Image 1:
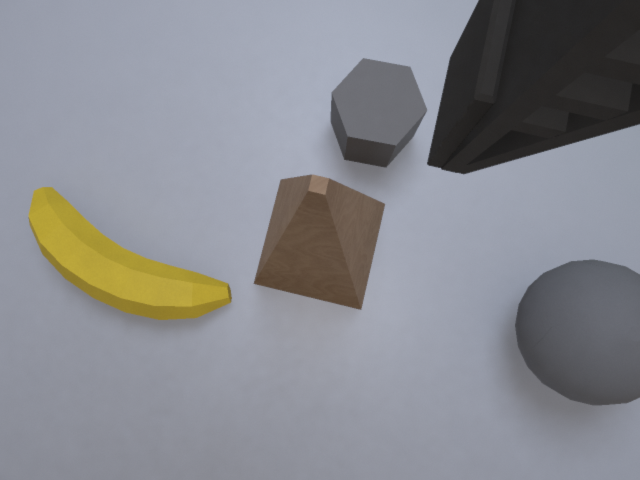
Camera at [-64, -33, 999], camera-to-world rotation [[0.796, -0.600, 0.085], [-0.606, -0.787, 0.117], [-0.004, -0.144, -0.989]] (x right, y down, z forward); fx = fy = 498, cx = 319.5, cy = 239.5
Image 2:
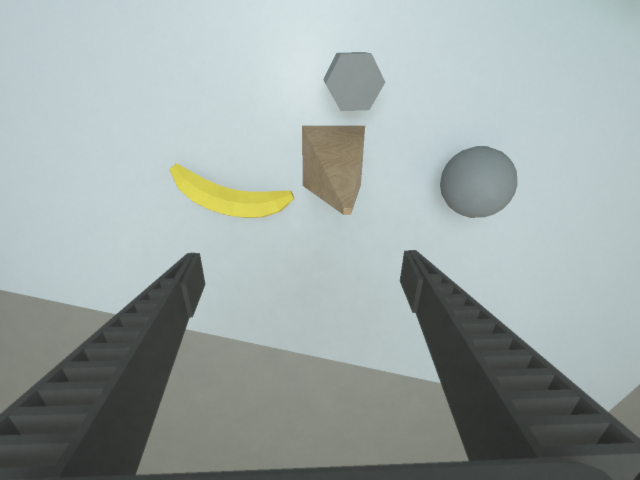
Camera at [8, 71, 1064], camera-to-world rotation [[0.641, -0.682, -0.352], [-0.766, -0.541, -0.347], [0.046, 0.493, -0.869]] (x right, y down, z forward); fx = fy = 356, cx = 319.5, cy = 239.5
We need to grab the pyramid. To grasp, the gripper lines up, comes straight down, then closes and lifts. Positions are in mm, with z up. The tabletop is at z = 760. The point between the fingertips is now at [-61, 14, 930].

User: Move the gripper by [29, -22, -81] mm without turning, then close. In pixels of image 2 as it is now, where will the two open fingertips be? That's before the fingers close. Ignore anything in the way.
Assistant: [287, 184] and [426, 184]

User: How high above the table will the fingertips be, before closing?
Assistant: 90 mm

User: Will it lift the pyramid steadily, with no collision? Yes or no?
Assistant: Yes

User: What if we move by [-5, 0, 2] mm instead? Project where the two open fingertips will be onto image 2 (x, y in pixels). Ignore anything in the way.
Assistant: [195, 280] and [394, 276]

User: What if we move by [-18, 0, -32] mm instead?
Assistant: [199, 257] and [363, 255]

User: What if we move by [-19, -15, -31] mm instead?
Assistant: [222, 273] and [382, 270]

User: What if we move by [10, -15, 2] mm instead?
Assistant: [243, 272] and [440, 269]

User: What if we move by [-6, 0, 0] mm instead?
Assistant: [196, 277] and [392, 274]

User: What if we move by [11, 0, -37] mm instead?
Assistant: [230, 215] and [399, 214]

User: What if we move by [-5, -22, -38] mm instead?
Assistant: [249, 256] and [405, 254]

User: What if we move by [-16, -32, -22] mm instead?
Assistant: [248, 295] and [410, 292]
